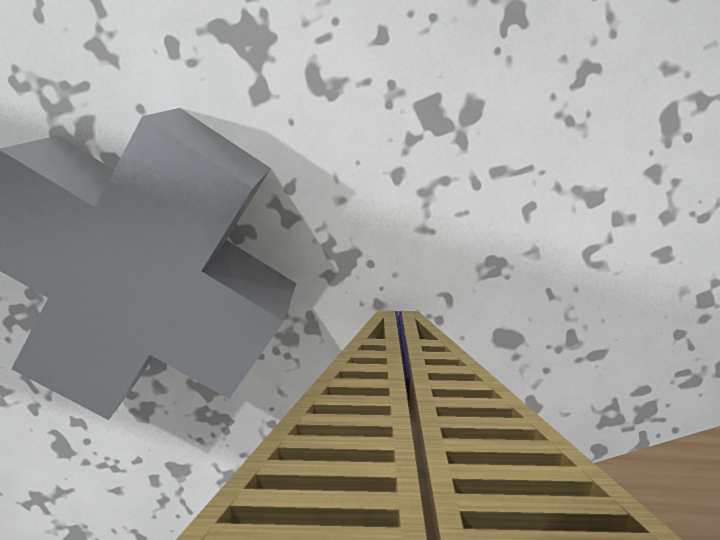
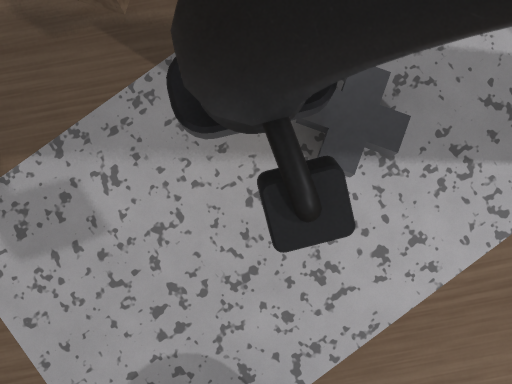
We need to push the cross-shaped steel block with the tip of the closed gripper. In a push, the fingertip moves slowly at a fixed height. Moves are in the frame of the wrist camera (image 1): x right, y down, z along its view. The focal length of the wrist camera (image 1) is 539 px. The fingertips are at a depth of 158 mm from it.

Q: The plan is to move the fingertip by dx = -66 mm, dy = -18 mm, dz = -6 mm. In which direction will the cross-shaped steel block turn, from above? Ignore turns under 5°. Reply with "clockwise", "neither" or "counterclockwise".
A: neither
